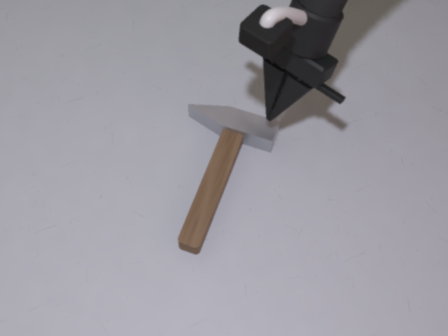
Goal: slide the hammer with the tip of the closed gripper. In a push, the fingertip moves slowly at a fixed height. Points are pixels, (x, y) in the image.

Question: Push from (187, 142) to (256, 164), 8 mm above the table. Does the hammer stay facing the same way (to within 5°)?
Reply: No.

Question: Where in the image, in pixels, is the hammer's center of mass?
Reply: (237, 131)

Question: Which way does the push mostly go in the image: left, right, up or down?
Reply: right
